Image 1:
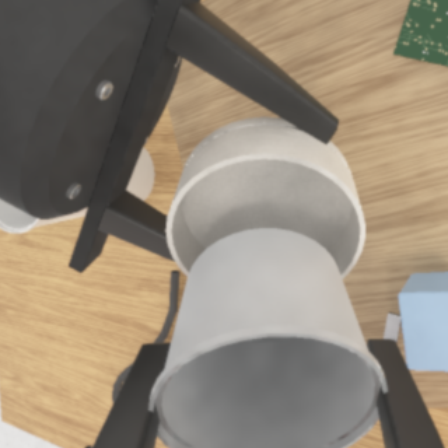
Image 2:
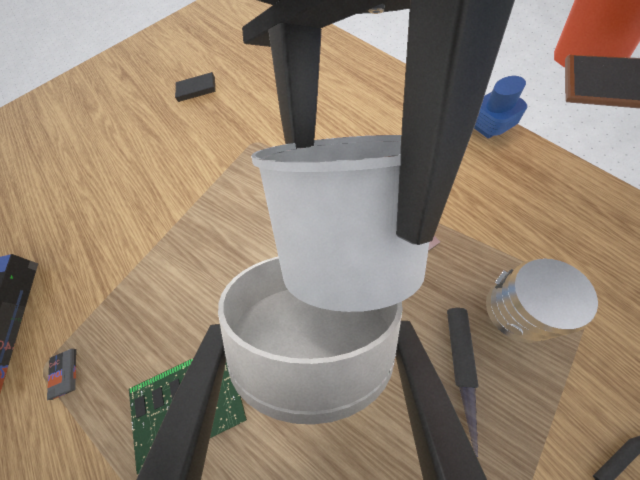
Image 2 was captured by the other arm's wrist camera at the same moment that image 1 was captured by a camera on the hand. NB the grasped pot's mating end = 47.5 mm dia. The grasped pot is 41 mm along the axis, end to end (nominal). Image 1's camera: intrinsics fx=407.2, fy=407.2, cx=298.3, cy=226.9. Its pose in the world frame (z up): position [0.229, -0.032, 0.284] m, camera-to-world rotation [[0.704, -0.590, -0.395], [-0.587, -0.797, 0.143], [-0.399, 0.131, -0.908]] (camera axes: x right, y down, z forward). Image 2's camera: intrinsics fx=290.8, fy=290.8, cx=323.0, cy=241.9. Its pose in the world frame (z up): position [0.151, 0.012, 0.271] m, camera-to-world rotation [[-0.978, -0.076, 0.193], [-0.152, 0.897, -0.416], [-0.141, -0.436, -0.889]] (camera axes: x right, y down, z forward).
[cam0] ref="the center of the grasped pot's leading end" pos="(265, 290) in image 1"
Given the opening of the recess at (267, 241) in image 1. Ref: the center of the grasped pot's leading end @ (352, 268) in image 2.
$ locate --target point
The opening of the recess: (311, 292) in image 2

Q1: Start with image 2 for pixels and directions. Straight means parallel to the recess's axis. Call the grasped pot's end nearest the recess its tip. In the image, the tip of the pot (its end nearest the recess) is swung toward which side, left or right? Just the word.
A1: right
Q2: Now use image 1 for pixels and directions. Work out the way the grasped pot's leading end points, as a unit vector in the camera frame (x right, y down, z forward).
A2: [-0.11, -0.57, 0.82]
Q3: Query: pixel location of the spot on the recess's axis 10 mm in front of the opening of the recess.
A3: (267, 265)
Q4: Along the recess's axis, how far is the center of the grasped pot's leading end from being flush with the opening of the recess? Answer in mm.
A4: 5.3 mm
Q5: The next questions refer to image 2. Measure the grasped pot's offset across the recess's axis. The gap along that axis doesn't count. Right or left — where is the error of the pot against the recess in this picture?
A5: Right
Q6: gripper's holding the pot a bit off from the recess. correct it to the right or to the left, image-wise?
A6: to the left
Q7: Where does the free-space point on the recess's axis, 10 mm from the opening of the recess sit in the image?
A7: (311, 266)
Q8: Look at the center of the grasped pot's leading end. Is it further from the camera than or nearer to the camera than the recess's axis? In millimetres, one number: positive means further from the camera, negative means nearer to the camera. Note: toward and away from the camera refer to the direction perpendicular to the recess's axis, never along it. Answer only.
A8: +7.8
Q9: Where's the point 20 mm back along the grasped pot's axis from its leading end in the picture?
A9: (349, 213)
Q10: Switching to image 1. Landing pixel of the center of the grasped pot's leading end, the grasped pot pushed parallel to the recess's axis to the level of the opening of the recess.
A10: (265, 278)
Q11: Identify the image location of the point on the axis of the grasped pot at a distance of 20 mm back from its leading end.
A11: (267, 342)
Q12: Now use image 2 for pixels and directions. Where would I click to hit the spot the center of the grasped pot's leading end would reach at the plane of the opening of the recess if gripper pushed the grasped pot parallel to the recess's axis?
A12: (351, 281)
